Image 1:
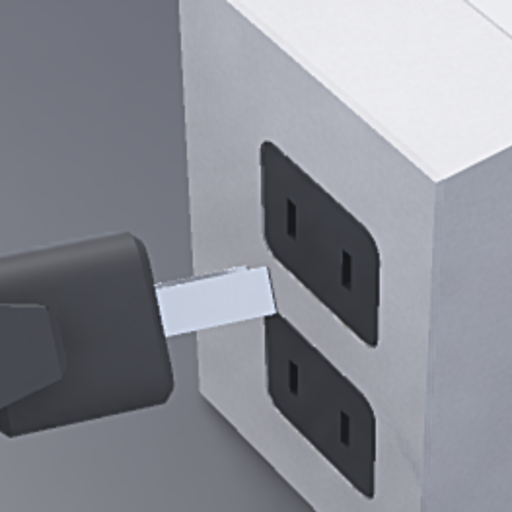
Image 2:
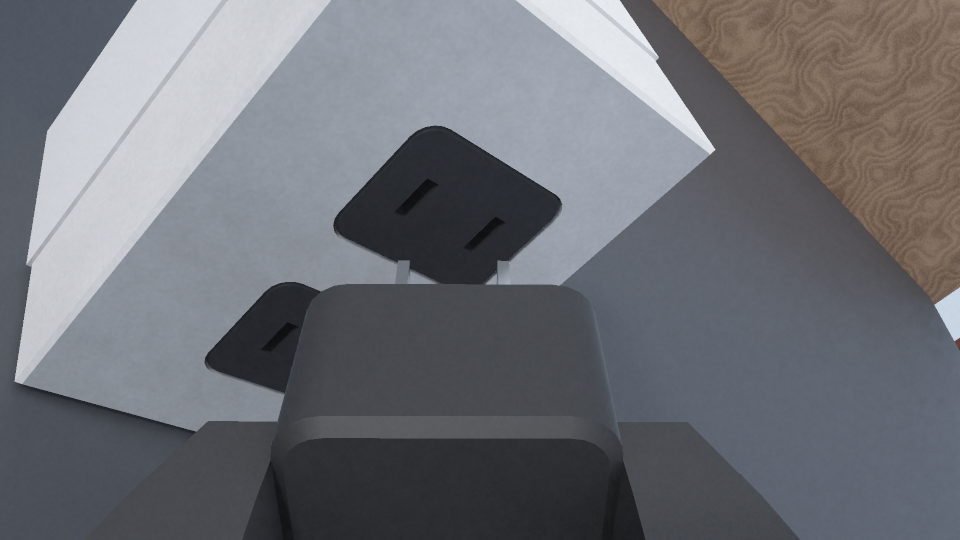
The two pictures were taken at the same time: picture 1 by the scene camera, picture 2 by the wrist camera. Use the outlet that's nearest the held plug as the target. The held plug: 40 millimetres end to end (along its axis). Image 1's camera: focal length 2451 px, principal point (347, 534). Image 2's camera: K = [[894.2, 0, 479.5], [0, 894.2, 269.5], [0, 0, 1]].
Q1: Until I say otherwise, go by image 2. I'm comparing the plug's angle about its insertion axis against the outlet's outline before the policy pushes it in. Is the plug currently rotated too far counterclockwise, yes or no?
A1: Yes.
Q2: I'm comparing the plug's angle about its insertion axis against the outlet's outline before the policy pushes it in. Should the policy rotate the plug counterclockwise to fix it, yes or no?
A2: No.
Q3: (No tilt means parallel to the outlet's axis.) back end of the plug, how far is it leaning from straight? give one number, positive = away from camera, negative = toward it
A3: -15.5°
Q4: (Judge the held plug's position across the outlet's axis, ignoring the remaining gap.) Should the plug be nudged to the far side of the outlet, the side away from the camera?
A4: No
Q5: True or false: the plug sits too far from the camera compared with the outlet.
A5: True
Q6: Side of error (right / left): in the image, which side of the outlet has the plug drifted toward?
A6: Left
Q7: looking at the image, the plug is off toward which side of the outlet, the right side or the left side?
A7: the left side
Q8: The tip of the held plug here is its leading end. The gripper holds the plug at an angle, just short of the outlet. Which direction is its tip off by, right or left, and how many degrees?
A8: Right, 9.8 degrees
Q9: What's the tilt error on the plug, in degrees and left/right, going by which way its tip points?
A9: 9.8° right
